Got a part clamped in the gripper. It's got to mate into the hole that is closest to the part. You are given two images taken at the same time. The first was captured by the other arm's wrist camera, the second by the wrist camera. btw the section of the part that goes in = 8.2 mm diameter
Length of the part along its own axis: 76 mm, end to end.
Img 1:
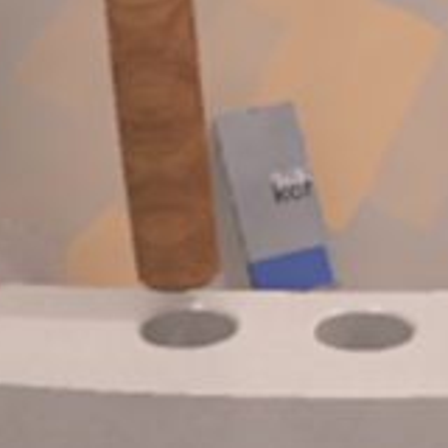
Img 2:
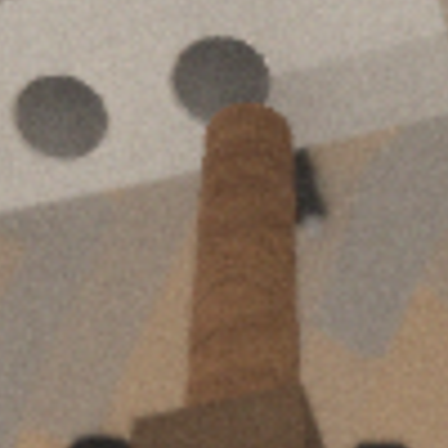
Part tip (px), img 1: [180, 280]
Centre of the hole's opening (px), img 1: [187, 325]
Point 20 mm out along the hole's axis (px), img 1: [175, 112]
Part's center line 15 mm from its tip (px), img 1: [161, 127]
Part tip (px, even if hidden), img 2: [248, 137]
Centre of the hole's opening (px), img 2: [221, 83]
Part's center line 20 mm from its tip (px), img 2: [246, 253]
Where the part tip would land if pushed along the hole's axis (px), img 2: [250, 124]
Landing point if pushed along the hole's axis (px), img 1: [181, 304]

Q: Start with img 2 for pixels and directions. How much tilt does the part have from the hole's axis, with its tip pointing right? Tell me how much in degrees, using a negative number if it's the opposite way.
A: -4.1

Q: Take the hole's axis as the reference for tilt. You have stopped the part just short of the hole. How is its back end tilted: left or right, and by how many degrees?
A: Right, 4.1°

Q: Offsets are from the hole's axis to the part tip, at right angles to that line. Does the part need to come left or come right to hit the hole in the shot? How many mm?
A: Left, 3.4 mm

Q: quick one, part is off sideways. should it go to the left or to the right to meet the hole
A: to the left

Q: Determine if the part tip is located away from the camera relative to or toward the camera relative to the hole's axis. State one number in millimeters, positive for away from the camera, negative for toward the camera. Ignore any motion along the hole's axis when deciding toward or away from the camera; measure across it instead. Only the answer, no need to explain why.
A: 3.7

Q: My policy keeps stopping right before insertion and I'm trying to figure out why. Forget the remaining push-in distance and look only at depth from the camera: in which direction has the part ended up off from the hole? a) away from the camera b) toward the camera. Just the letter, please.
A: a

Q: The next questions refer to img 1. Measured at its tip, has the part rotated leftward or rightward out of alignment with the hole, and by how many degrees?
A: Rightward, 3.7°

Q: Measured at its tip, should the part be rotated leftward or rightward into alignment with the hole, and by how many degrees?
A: Leftward, 3.7°

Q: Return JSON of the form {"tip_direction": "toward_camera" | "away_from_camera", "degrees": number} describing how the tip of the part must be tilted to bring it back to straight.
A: {"tip_direction": "away_from_camera", "degrees": 1.9}

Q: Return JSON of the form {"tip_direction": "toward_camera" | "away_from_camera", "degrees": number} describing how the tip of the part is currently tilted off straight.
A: {"tip_direction": "toward_camera", "degrees": 1.9}
